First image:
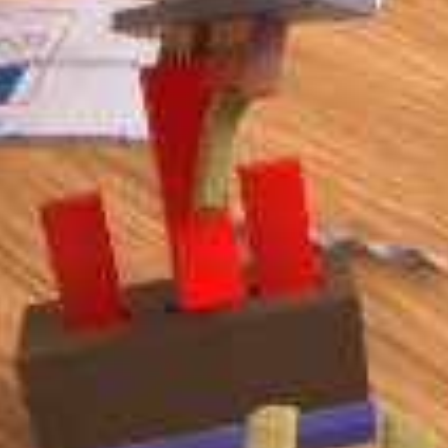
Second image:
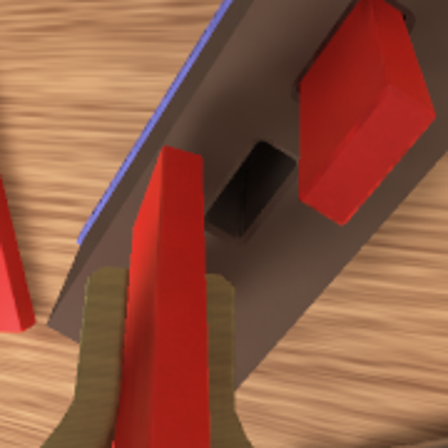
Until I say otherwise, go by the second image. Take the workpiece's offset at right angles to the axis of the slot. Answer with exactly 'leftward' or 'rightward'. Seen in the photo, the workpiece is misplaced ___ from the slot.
leftward
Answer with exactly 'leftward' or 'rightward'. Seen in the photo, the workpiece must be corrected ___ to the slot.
rightward
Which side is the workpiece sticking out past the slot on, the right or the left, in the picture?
left
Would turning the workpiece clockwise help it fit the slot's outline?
Yes.
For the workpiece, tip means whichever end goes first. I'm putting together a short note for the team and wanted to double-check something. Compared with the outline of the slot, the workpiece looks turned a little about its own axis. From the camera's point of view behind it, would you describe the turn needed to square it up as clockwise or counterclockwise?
Clockwise
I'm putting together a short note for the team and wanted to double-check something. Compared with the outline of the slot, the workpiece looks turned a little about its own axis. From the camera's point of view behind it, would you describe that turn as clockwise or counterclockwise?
Counterclockwise
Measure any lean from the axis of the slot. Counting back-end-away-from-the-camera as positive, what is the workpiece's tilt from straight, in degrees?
3 degrees
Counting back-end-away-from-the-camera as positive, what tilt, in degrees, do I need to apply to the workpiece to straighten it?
-3 degrees
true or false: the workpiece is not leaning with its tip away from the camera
true
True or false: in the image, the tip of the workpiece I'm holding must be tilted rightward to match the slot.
True
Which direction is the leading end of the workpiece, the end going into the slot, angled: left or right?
left
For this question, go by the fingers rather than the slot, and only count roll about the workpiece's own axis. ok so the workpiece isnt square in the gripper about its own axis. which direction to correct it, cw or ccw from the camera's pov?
ccw
